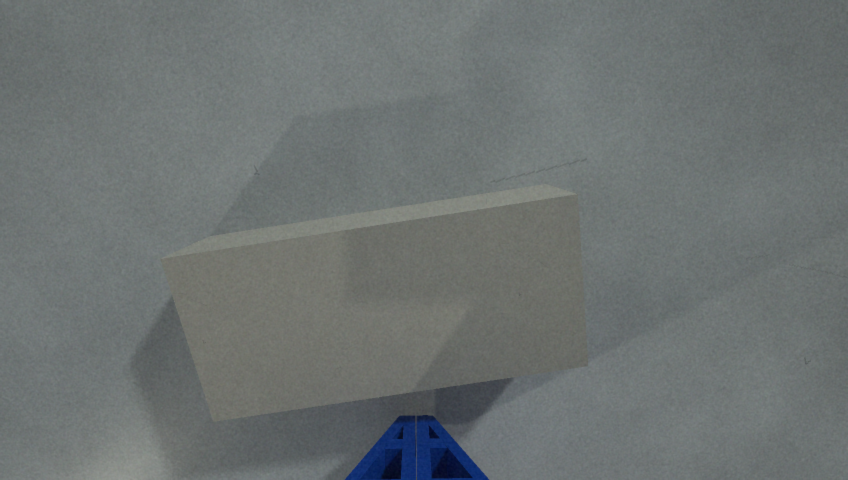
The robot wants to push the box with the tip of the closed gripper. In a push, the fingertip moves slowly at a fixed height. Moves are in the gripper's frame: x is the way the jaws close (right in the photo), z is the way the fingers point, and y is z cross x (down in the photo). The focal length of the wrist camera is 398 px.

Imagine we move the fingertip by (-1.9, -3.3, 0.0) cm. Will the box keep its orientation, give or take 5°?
No
